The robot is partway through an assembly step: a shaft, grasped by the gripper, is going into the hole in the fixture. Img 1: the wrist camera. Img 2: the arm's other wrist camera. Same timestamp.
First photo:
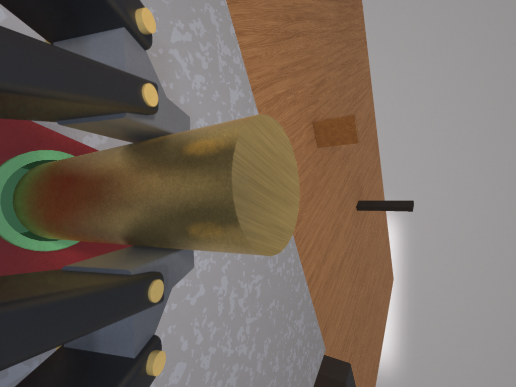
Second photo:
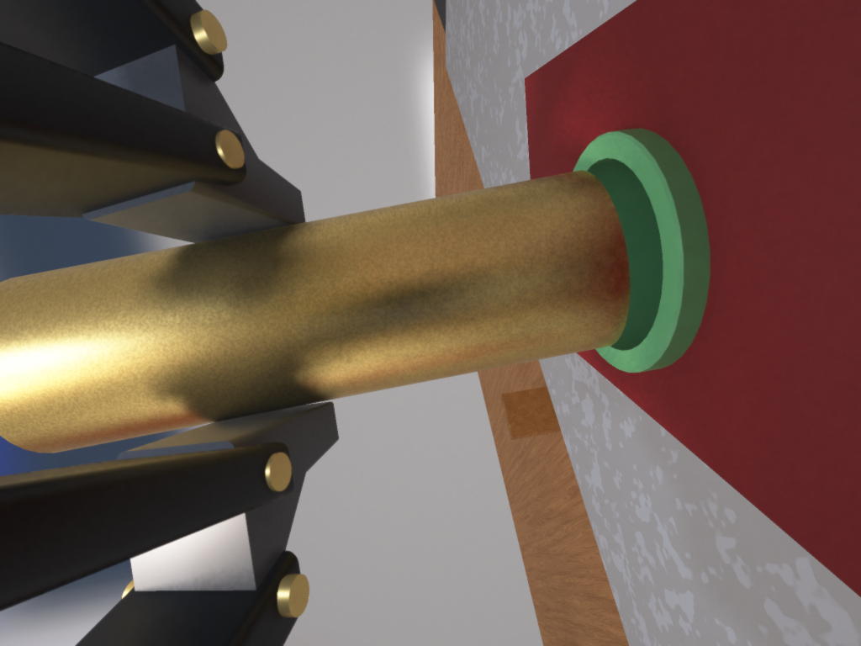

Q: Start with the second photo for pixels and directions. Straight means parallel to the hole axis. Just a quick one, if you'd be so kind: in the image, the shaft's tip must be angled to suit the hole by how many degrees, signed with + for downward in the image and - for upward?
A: +2°

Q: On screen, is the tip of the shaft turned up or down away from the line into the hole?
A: up

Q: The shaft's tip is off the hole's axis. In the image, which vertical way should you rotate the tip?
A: Down

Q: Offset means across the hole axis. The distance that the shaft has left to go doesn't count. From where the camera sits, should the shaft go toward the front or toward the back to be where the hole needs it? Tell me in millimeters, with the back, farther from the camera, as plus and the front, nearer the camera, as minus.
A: -1.4 mm

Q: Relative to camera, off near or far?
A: Far

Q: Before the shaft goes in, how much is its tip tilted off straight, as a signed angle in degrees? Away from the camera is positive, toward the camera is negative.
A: -3°

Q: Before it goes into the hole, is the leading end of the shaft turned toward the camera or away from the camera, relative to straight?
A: toward
